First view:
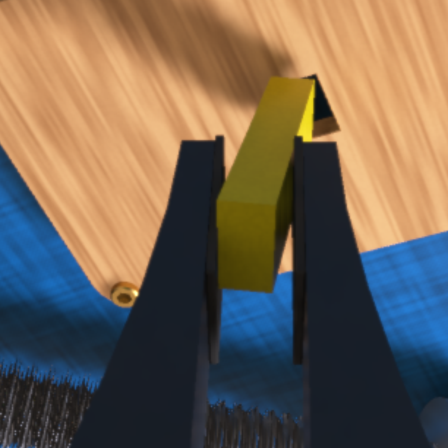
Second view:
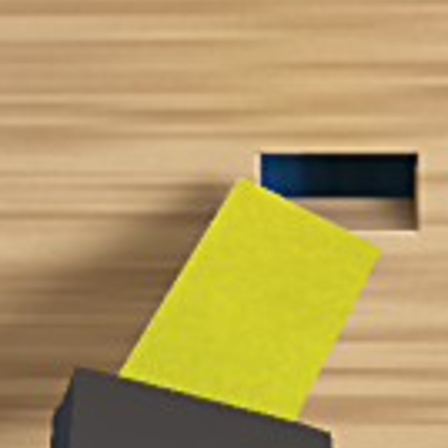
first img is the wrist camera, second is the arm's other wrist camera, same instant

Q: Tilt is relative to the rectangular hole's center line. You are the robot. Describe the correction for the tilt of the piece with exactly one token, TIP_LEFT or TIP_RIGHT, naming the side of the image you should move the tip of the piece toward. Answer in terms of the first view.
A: TIP_LEFT

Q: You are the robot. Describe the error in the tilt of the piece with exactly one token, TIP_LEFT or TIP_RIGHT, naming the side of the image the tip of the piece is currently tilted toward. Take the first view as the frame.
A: TIP_RIGHT

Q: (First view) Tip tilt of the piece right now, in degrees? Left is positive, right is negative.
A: -6°

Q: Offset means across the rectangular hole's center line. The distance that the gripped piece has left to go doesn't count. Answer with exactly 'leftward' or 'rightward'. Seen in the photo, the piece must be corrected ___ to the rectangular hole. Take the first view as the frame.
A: rightward

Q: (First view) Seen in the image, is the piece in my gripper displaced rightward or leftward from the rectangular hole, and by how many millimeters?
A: Leftward, 3 mm

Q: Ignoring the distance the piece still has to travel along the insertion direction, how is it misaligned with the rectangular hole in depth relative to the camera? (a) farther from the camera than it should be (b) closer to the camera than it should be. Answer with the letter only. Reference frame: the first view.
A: b

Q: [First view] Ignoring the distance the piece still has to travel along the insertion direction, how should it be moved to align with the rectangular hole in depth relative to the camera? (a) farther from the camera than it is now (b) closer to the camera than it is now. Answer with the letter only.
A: a

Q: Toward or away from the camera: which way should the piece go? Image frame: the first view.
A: Away from the camera

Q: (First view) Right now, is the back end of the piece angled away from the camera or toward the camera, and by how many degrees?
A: Toward the camera, 16 degrees

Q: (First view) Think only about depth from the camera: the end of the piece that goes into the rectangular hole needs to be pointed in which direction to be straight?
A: Toward the camera

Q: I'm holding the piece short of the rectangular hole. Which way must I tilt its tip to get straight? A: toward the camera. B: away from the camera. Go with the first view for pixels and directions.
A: A

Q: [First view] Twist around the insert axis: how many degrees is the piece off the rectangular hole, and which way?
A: 21°, clockwise

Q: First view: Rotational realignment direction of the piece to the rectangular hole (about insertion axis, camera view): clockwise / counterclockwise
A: counterclockwise

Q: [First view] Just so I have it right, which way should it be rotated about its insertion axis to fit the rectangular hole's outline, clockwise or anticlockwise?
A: Anticlockwise
